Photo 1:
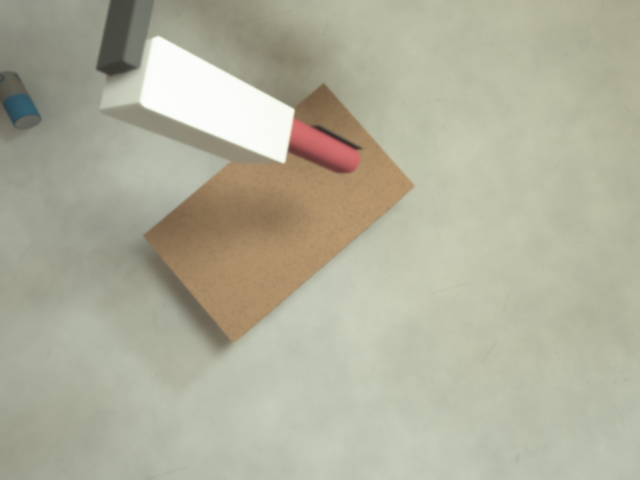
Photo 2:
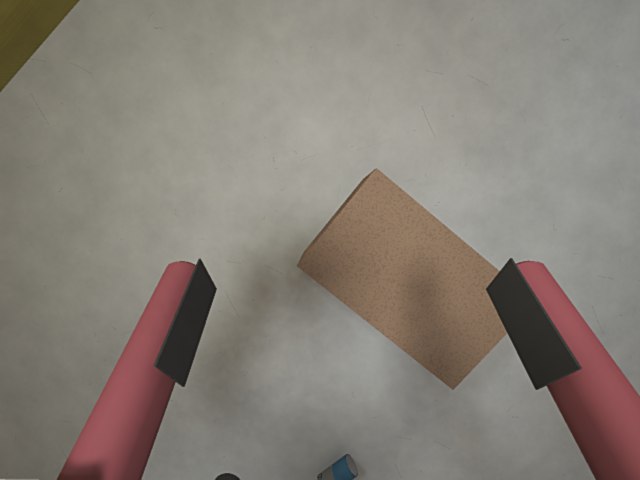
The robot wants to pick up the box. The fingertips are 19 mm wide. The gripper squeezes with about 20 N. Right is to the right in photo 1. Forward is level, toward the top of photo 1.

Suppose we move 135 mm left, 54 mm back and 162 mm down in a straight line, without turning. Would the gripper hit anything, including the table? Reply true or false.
true
